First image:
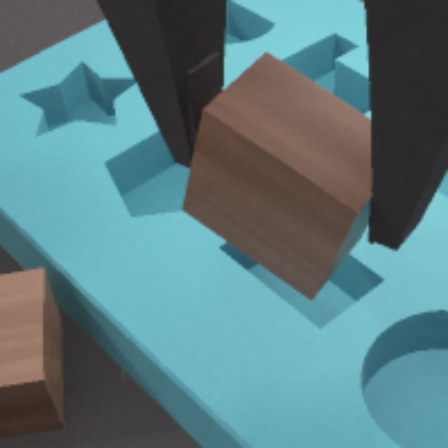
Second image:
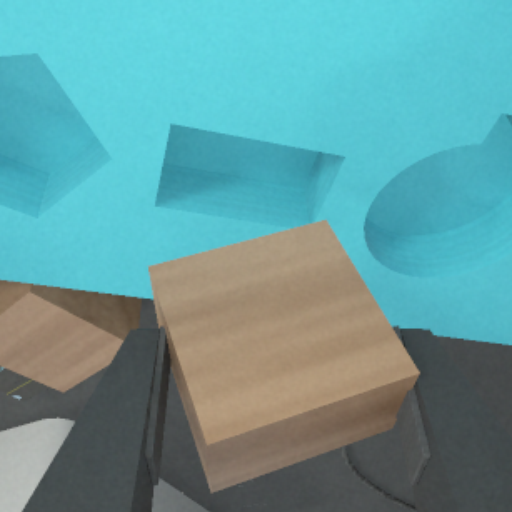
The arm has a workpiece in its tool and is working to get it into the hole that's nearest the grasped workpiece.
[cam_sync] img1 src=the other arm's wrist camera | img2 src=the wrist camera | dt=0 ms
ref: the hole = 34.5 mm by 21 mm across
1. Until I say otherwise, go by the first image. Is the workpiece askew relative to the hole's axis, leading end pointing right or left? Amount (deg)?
Left, 13 deg
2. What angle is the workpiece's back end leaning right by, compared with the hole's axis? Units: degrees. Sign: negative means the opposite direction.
13
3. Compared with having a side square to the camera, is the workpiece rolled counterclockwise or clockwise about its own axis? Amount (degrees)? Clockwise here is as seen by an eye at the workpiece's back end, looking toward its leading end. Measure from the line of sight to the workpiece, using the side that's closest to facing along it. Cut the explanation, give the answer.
Clockwise, 17 deg
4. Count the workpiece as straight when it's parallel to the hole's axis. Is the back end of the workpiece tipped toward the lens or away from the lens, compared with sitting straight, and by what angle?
Toward the lens, 13°
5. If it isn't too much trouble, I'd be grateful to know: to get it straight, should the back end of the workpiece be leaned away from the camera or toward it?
Away
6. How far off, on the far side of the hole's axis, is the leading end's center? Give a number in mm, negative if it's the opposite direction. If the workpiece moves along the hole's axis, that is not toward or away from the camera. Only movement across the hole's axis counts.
-5
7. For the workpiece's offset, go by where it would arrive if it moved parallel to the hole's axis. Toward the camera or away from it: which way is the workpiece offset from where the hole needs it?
Toward
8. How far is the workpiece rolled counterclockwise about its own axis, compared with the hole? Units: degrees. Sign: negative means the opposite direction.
14
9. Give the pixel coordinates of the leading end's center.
(272, 224)
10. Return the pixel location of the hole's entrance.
(300, 263)
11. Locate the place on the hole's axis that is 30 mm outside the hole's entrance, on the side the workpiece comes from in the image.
(300, 166)
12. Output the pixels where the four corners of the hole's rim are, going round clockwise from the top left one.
(218, 247), (283, 205), (385, 280), (320, 329)
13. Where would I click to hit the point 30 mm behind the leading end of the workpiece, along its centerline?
(305, 139)
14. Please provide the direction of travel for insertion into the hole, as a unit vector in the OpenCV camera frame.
[0.00, 0.57, 0.82]
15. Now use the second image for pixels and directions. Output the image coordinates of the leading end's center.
(239, 276)
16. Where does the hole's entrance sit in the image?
(246, 182)
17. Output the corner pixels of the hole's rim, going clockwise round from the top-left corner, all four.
(170, 123), (345, 156), (310, 231), (154, 206)
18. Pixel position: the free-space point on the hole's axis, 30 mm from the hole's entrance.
(254, 297)
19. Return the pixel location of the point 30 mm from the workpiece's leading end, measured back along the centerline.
(301, 415)
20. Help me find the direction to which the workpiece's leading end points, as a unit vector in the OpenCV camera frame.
[-0.34, -0.73, 0.59]
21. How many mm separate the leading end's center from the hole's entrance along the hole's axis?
18 mm
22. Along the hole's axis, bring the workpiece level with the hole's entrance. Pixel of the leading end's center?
(236, 211)
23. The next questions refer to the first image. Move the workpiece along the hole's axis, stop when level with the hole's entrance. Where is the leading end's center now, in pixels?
(274, 281)
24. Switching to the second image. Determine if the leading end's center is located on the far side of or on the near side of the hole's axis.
Far side
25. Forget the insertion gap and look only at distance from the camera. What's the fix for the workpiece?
Move it toward the camera.
